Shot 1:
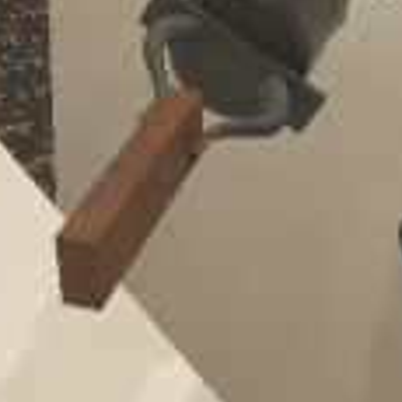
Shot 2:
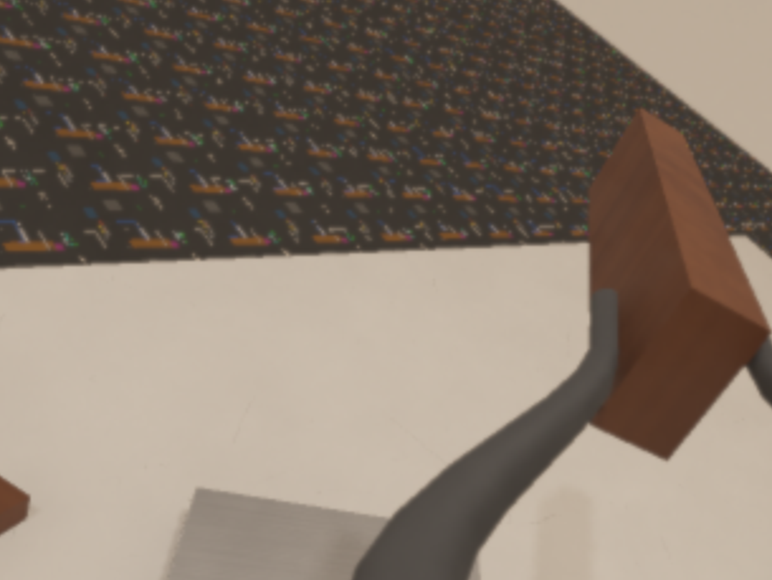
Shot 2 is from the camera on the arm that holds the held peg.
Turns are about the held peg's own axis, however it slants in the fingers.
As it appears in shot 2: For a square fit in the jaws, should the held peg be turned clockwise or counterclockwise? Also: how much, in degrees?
31° counterclockwise
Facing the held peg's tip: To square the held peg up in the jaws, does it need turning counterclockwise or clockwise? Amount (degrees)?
31° clockwise
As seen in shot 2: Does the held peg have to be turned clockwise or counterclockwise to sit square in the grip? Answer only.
counterclockwise
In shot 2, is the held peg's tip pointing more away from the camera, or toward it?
away
